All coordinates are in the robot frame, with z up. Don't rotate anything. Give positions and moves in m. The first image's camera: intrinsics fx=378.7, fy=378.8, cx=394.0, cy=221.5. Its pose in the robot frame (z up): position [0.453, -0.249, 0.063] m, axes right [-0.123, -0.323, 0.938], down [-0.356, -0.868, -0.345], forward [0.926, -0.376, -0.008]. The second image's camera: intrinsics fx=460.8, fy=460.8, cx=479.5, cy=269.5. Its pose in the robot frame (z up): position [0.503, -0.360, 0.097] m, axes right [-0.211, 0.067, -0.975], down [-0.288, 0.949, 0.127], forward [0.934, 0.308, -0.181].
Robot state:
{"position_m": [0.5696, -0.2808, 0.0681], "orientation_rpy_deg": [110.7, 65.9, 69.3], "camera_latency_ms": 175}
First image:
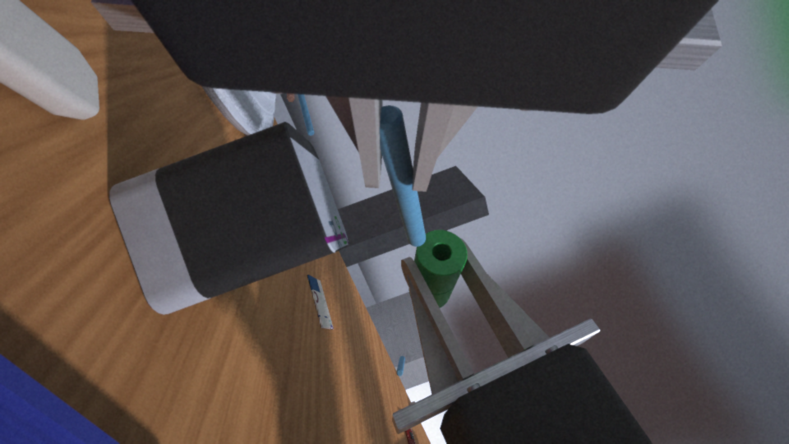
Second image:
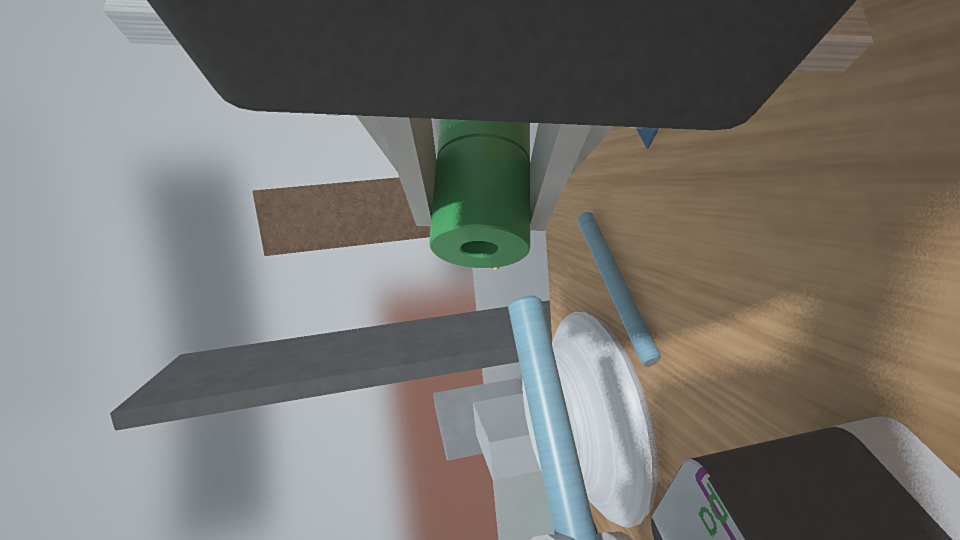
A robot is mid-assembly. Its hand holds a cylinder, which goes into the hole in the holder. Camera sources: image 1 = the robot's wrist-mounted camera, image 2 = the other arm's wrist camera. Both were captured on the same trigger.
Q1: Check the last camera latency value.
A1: 175 ms

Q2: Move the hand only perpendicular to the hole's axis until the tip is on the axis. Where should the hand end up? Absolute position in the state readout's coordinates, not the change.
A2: [0.5677, -0.2856, 0.0792]
